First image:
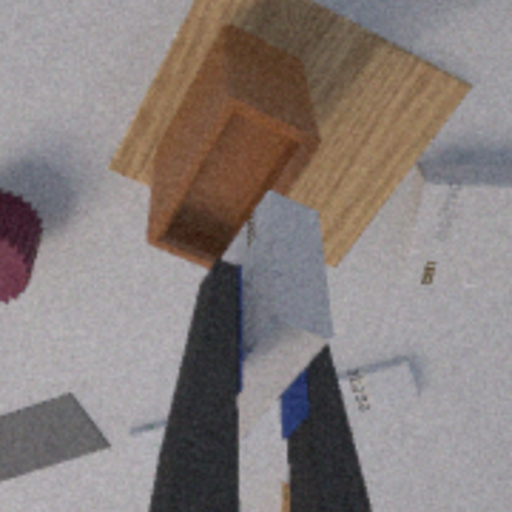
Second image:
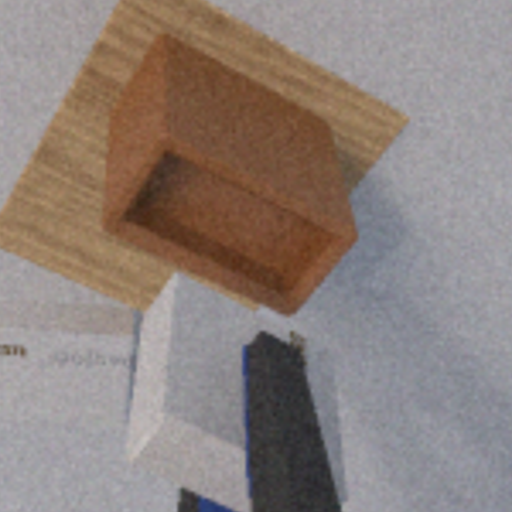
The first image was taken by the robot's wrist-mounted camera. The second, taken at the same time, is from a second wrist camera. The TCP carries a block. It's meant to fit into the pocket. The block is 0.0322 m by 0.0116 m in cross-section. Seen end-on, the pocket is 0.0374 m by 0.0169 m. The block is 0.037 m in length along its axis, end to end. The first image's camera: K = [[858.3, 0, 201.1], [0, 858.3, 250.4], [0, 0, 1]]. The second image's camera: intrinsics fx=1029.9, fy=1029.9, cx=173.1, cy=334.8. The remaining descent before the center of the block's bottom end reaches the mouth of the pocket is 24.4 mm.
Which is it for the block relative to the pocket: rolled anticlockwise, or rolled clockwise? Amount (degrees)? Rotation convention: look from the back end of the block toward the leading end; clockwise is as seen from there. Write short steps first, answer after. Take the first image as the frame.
Across its leading end, its midline runs from (234, 243) to (275, 261)
Matched to the pocket, that would run from (234, 243) to (275, 261)
So it's rolled about 0°
Answer: 0 deg
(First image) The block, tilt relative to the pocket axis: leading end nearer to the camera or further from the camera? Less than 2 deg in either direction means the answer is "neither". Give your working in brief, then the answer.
Leading end at (254, 252)
30 mm back along its center line: (257, 354)
If it were straight, that would be at (262, 346)
The difference has a component of 8.0 px further from the camera
At about 4.02 px/mm, that's 8.0 / 4.02 = 2.0 mm
Its back end leans asin(2.0 / 30) = 4° that way, so its leading end points nearer to the camera
Answer: nearer
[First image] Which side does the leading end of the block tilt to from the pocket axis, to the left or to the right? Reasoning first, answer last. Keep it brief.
Leading end at (254, 252)
30 mm back along its center line: (257, 354)
If it were straight, that would be at (262, 346)
The difference has a component of 5.3 px to the left
At about 5.39 px/mm, that's 5.3 / 5.39 = 1.0 mm
Its back end leans asin(1.0 / 30) = 2° that way, so its leading end points to the right
Answer: right
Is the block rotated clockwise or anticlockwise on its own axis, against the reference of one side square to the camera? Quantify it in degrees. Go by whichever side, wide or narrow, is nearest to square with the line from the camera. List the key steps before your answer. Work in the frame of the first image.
Across its leading end, its midline runs from (234, 243) to (275, 261)
Square to the camera, that would run from (231, 253) to (278, 251)
So it's rolled about 31° clockwise
Answer: 31 deg clockwise
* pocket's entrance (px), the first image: (230, 193)
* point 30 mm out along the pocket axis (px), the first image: (233, 269)
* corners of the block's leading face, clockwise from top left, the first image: (270, 191), (312, 210), (240, 306), (201, 290)
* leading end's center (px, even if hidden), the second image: (238, 331)
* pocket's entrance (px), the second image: (231, 232)
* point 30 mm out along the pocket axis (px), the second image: (240, 331)
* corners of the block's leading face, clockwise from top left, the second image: (178, 273), (325, 349), (293, 385), (149, 313)
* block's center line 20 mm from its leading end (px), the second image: (237, 407)
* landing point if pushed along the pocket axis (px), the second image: (230, 252)
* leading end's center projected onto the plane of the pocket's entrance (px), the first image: (249, 192)
